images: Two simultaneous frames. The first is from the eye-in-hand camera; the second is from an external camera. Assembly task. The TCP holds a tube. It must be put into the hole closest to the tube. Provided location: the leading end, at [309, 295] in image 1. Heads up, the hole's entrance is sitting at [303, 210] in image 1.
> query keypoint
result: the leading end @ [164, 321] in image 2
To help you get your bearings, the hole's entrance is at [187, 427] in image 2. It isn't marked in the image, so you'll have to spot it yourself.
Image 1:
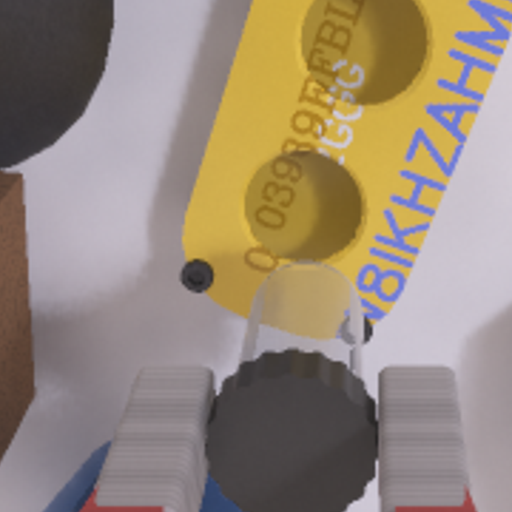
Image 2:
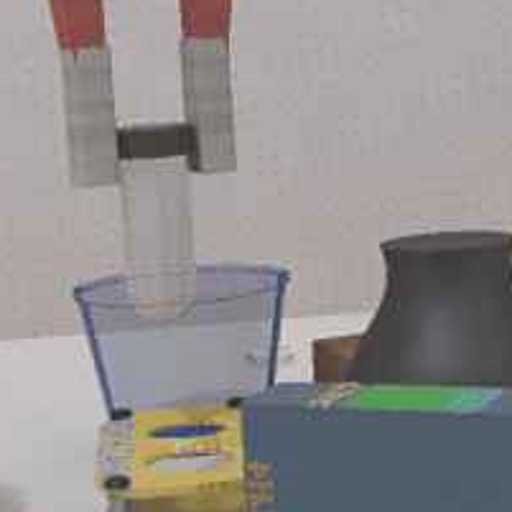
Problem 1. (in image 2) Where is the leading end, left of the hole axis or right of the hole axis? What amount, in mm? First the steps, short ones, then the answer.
Leading end at [164, 321], hole at [187, 427]
Gap along the axis ≈ 27.9 mm
Pushed straight in, it lands at [172, 425]
Its miss has a component of 15.0 px left
Scale that way ≈ 3.81 px/mm
Offset = 15.0 / 3.81 = 3.9 mm
Final answer: left, 3.9 mm
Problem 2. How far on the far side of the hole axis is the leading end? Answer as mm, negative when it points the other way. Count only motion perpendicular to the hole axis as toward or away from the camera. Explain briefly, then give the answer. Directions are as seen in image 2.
Image 2: leading end at [164, 321], hole at [187, 427]
Image 1: leading end at [309, 295], hole at [303, 210]
Let g be the gap along the axis, d the offset away from image 2's camera, and s the offset to the right in image 2
s ≈ -3.9 mm
In image 2 it looks 28.0 mm out along the axis: 0.97 g + 0.23 d = 28.0
In image 1 it looks 13.6 mm out along the axis: 0.34 g + 0.92 d - 0.18 s = 13.6
Solving: g = 28.0 mm, d = 3.7 mm
Final answer: 3.7
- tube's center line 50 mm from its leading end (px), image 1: [292, 446]
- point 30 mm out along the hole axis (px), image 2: [179, 313]
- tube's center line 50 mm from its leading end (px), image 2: [151, 132]
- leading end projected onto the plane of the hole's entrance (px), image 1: [316, 234]
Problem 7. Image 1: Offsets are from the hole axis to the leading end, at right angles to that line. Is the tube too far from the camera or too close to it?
Too far from the camera, by 4.3 mm.
